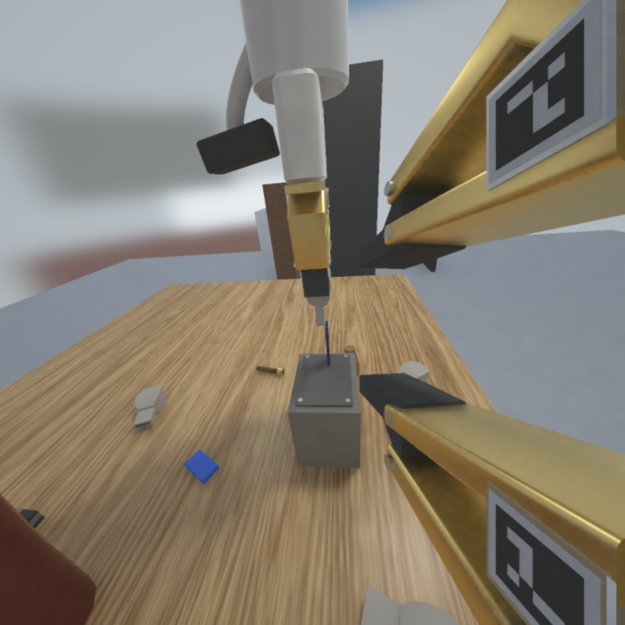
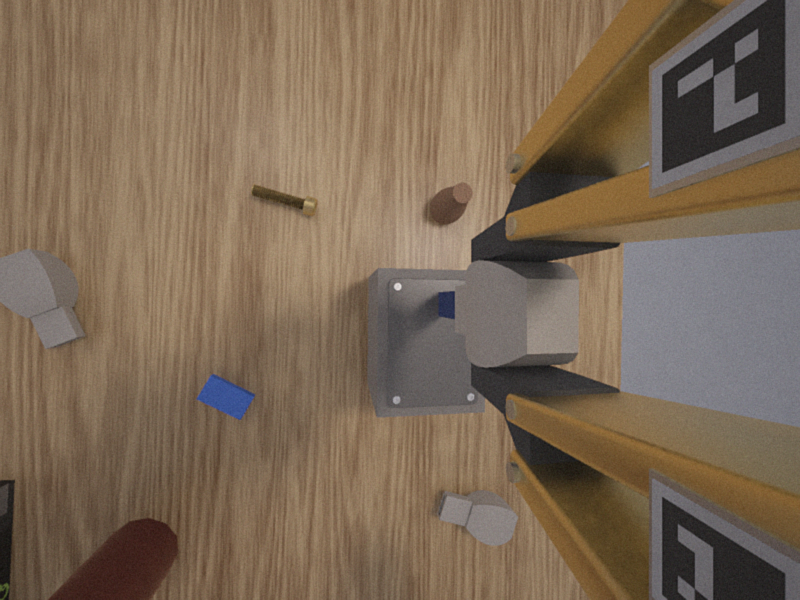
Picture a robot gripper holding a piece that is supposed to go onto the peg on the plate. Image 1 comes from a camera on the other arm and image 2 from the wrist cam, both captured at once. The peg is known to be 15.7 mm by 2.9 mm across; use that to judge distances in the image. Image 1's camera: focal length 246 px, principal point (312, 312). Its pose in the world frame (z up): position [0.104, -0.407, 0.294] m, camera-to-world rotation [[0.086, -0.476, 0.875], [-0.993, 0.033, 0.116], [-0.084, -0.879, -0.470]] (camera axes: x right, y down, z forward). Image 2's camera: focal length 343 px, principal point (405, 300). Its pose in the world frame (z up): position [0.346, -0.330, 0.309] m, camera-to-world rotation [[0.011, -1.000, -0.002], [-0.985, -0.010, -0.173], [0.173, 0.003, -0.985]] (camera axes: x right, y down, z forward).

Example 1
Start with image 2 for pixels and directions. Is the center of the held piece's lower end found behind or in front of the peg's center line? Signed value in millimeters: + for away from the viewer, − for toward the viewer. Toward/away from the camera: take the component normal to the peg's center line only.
-6
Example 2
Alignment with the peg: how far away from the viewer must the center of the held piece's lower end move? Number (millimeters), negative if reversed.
6
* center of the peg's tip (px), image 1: (326, 323)
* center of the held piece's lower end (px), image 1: (321, 321)
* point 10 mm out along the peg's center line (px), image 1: (325, 316)
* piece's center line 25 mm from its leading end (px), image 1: (319, 301)
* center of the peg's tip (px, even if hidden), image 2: (471, 306)
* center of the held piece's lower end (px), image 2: (463, 308)
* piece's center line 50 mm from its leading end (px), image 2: (516, 313)
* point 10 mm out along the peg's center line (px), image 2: (479, 306)
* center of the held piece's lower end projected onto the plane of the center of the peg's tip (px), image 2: (460, 308)
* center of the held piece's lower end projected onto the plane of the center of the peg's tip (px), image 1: (321, 324)
